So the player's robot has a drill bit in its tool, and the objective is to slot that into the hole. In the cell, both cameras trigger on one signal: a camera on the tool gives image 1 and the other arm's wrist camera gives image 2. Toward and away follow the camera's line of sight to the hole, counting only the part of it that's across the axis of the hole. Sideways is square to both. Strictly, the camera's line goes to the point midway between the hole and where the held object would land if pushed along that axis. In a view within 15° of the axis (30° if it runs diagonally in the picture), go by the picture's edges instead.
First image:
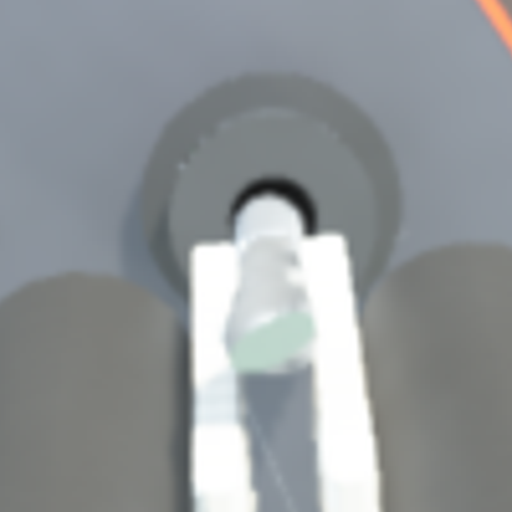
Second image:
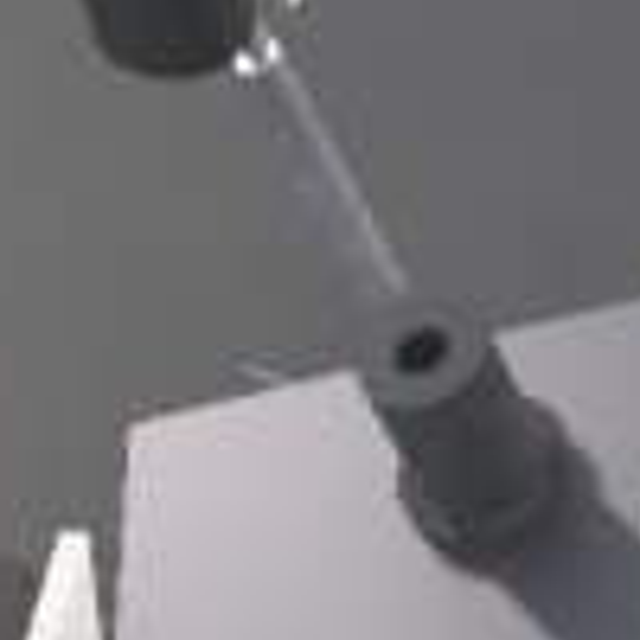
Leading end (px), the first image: (268, 229)
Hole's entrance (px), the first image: (273, 220)
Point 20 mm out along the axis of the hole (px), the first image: (276, 247)
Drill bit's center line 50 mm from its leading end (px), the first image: (271, 322)
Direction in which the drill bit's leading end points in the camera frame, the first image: [-0.05, -0.04, 1.00]
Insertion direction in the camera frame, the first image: [-0.05, -0.04, 1.00]
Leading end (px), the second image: (385, 292)
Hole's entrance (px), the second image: (420, 351)
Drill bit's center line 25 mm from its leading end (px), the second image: (258, 59)
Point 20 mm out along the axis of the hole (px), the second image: (327, 178)
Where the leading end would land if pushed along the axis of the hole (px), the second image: (419, 354)
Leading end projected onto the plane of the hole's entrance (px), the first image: (267, 220)

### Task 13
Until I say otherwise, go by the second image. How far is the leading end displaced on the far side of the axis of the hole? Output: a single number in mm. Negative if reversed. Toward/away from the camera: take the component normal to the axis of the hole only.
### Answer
-0.2

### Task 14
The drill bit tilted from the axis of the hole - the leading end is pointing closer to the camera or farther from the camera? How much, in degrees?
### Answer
Farther, 0.1°

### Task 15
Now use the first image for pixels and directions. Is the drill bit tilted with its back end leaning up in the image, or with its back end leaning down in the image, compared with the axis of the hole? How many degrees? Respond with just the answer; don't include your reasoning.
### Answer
0.0°
